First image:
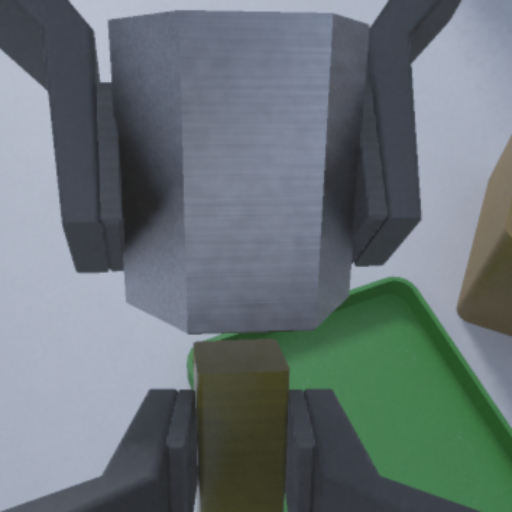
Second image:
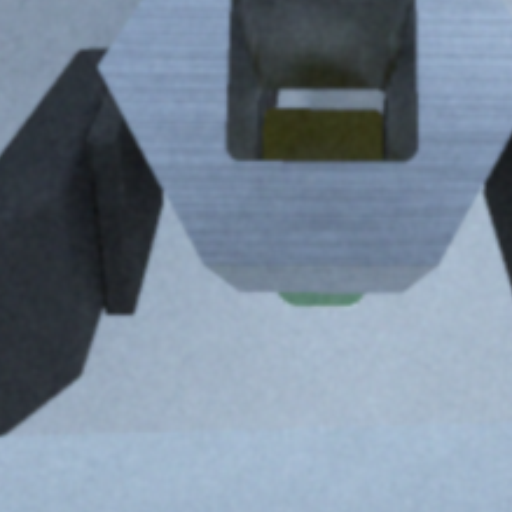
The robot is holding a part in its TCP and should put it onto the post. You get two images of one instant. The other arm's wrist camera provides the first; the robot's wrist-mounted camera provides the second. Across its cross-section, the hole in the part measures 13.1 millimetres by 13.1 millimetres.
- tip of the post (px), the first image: (239, 355)
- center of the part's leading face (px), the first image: (239, 300)
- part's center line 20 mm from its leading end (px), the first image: (240, 148)
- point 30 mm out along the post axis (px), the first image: (240, 131)
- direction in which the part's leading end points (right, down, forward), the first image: [-0.01, 0.91, 0.41]
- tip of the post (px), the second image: (322, 166)
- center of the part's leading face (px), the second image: (322, 154)
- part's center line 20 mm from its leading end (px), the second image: (322, 111)
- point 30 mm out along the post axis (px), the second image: (322, 105)
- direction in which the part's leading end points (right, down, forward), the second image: [-0.03, 0.26, 0.96]
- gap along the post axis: 8.1 mm
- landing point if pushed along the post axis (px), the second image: (322, 167)
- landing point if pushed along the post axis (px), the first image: (239, 355)
